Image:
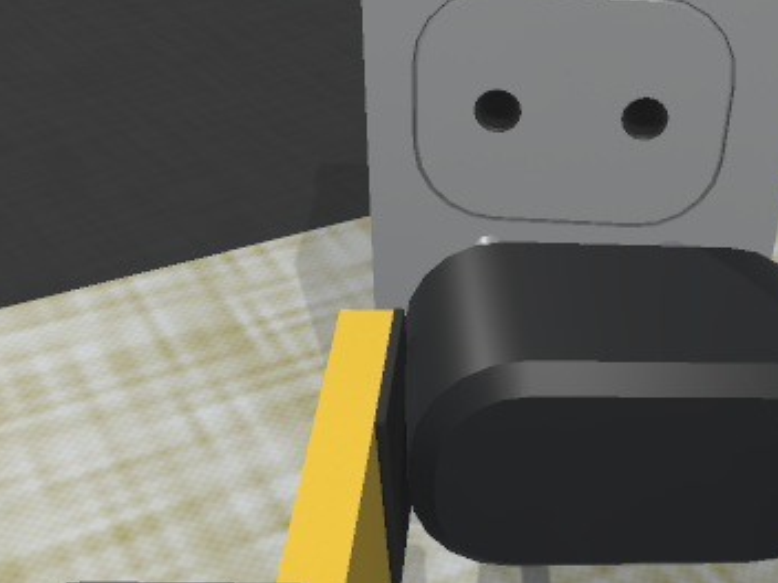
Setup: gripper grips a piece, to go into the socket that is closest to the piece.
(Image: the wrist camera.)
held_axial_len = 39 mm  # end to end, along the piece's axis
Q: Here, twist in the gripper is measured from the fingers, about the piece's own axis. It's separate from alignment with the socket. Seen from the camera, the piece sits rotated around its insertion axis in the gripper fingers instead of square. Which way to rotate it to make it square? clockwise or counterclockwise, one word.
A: counterclockwise
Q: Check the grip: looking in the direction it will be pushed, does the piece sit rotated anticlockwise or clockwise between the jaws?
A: It sits rotated clockwise between the jaws.
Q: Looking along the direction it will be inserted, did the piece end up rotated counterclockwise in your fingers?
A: No
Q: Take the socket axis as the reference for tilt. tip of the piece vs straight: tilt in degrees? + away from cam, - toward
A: +5°
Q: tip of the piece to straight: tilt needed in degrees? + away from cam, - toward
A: -5°
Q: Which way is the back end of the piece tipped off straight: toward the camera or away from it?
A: The back end is tipped toward the camera.
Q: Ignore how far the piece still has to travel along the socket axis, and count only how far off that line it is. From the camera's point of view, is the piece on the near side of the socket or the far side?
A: The near side.
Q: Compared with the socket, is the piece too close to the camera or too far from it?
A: Too close
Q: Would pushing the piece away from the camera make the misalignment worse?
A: No
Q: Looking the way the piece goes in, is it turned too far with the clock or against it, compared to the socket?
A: With it
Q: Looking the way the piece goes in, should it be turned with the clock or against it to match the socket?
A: Against it
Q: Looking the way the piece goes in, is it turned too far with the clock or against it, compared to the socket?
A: With it
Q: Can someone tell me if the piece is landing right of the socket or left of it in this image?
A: It's landing right of it.
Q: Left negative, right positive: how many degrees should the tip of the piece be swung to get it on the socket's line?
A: 7°
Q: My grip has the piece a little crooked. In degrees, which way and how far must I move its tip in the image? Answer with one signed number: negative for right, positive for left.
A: -7°
